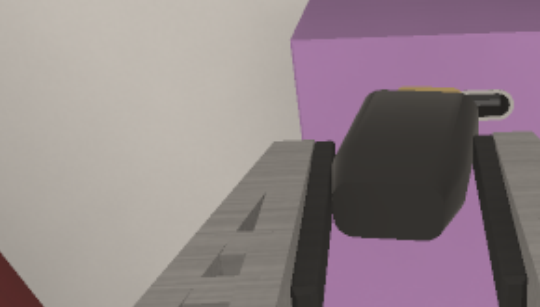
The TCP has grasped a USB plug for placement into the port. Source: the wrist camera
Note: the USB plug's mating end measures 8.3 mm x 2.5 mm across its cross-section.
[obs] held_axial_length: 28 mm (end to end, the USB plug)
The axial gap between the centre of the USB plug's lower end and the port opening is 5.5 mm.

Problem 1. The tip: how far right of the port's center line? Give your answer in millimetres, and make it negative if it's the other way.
-5.7
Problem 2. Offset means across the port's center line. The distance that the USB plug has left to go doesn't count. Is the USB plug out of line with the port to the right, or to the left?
left
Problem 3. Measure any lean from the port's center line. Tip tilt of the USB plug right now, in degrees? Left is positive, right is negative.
-7°
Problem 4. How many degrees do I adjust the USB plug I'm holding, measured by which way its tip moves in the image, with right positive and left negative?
-7°
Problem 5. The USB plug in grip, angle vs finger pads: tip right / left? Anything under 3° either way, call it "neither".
Right
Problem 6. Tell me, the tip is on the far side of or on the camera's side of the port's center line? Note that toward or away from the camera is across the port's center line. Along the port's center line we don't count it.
Camera's side
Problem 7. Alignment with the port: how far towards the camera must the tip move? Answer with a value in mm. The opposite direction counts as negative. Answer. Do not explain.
-3.9
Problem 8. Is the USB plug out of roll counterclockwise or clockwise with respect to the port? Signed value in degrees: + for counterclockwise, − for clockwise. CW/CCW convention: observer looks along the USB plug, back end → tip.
-1
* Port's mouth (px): (475, 105)
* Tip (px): (429, 95)
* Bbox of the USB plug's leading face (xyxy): [396, 85, 462, 105]
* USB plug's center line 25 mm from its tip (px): (393, 196)
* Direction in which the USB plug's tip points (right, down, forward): [0.11, -0.42, 0.90]
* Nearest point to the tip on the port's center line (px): (476, 123)
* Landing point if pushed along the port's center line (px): (430, 78)
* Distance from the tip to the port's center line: 6.9 mm
